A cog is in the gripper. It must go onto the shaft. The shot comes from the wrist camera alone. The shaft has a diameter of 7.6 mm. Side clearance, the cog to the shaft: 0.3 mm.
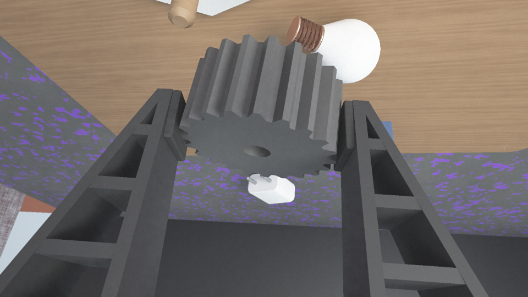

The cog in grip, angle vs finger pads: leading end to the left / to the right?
Right
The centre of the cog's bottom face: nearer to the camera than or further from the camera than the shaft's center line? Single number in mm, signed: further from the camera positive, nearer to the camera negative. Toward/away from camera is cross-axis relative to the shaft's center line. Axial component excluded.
9
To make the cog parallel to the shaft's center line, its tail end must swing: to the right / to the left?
Right
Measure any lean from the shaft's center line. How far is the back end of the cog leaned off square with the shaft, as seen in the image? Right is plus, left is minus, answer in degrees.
-5°
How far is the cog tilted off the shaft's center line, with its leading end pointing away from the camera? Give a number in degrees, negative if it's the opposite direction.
-5
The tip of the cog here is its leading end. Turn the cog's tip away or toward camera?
away
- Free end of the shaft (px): (180, 22)
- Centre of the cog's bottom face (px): (269, 86)
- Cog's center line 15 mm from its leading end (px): (260, 129)
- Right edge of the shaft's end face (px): (187, 23)
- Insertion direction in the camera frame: [0.07, -0.89, 0.44]
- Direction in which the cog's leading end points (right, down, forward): [0.17, -0.91, 0.38]
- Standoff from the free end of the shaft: 10 mm
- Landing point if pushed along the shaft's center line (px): (271, 62)
